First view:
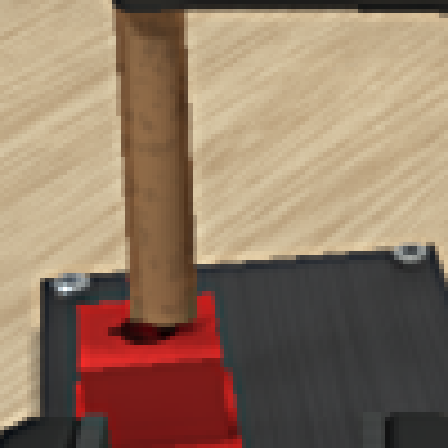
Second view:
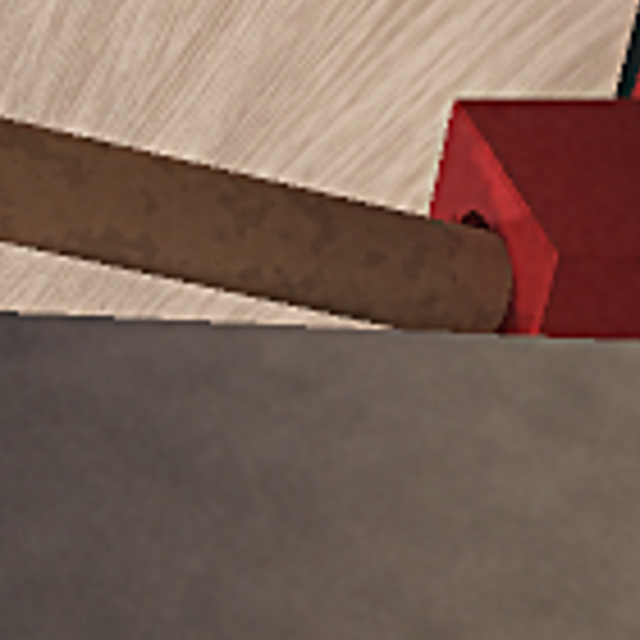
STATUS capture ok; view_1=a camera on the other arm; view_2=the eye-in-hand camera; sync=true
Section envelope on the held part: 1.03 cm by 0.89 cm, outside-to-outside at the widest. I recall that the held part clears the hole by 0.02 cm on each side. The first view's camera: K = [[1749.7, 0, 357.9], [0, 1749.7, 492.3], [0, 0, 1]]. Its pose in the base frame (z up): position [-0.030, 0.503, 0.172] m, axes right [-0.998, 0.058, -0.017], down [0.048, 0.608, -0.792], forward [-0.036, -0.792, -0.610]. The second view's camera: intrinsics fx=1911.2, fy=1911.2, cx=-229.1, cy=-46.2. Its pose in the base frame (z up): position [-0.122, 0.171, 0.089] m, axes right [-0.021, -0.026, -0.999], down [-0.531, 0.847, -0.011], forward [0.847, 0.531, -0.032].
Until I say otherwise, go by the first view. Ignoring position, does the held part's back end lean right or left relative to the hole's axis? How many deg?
right, 3°
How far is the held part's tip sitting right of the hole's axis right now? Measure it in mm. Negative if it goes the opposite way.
3.5
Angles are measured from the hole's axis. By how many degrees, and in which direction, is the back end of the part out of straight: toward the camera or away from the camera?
16°, away from the camera
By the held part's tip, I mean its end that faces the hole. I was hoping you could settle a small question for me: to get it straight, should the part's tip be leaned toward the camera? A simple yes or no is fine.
No
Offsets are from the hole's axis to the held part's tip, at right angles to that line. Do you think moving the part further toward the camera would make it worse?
No
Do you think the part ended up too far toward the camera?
No
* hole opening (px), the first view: [147, 329]
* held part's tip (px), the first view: [169, 316]
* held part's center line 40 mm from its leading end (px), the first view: [156, 52]
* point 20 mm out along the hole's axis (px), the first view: [135, 214]
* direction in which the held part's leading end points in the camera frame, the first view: [0.01, 0.93, 0.36]
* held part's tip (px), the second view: [475, 287]
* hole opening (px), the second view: [475, 269]
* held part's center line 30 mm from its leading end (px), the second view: [120, 206]
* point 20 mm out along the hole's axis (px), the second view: [224, 268]
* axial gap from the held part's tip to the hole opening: 1.4 mm
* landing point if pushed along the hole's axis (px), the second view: [493, 287]
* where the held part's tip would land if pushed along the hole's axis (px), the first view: [169, 324]
